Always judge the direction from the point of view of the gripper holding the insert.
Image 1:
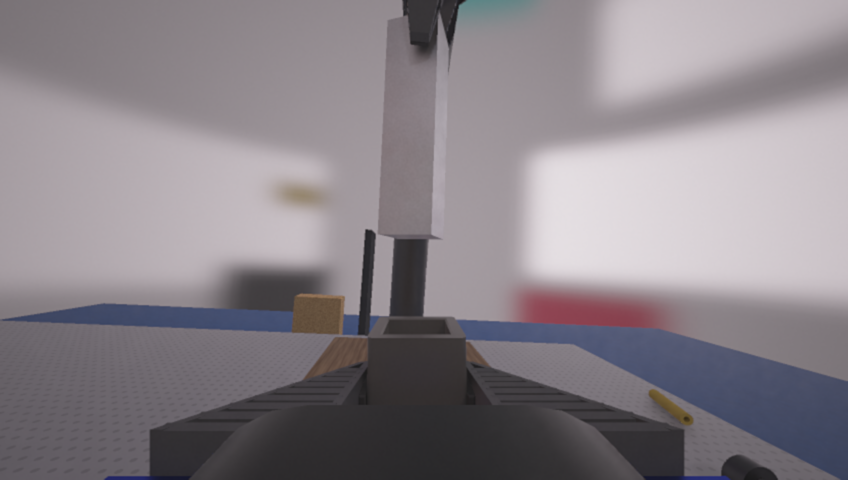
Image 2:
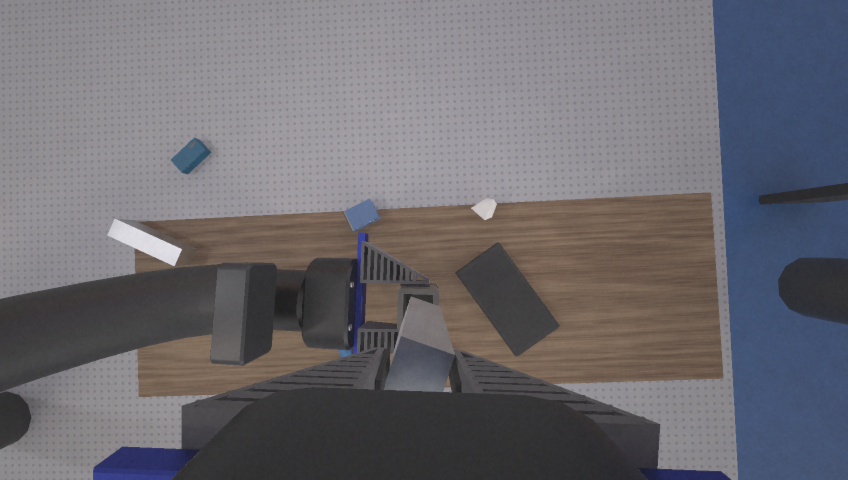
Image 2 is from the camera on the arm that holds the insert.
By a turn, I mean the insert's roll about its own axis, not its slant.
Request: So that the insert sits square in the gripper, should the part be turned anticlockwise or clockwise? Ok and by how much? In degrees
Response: 17° anticlockwise
